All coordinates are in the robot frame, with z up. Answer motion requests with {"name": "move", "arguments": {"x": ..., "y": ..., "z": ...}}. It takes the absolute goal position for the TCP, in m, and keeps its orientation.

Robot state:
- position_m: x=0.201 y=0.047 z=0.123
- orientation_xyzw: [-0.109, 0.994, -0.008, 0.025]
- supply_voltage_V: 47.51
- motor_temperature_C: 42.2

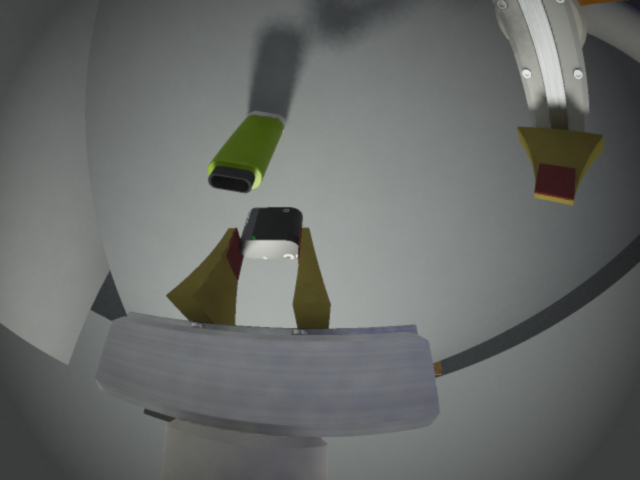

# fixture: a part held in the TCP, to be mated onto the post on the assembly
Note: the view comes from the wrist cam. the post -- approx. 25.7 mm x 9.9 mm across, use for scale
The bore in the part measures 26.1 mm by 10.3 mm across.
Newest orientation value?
[-0.109, 0.994, -0.008, 0.025]
